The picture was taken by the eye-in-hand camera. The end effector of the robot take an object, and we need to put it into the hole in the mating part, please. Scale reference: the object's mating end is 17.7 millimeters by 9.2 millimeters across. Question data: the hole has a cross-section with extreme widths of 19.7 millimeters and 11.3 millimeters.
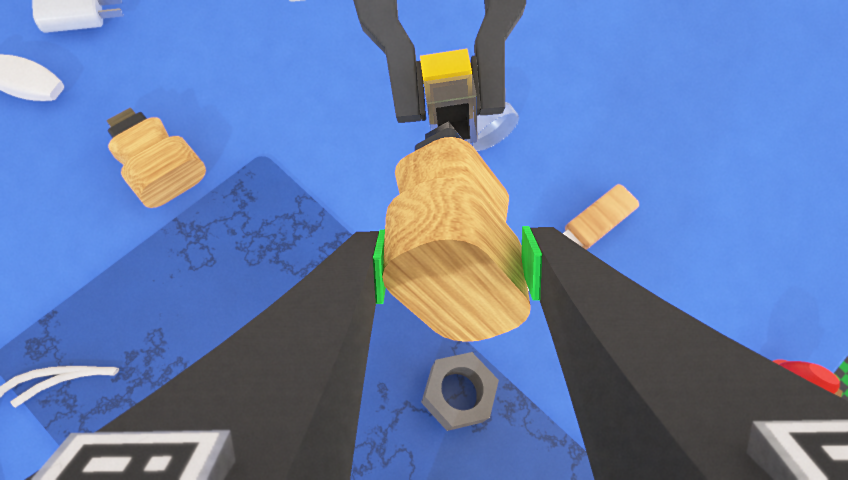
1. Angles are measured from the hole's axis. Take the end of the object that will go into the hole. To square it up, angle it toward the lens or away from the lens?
Toward the lens
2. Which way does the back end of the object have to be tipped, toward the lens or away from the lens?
Away from the lens
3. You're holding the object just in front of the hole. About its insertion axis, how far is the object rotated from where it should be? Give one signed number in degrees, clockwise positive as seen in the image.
-27°
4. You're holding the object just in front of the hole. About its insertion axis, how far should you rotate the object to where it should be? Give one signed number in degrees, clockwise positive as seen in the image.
+27°
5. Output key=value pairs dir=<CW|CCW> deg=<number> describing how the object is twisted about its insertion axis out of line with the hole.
dir=CCW deg=27
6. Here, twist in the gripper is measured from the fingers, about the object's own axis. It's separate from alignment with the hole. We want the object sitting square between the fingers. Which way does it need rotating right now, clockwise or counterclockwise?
It needs rotating clockwise, by 32°.
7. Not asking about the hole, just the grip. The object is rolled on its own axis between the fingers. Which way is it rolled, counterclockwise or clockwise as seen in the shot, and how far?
Counterclockwise, 32°
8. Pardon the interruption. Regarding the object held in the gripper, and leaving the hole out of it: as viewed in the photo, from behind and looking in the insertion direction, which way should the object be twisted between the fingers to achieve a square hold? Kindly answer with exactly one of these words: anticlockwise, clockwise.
clockwise
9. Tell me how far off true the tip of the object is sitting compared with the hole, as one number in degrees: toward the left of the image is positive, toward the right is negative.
-4°
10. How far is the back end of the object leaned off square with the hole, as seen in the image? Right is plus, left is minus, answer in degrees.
-4°
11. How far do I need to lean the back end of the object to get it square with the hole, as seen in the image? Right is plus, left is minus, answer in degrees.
4°
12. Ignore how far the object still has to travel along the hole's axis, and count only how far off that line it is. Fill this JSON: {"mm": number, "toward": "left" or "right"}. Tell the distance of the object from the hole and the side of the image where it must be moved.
{"mm": 2.1, "toward": "right"}
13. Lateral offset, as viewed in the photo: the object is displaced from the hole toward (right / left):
Left
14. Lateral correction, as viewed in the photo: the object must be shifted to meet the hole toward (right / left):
Right
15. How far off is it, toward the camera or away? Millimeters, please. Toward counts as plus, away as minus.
+5.6 mm
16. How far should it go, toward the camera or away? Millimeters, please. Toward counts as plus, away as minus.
-5.6 mm
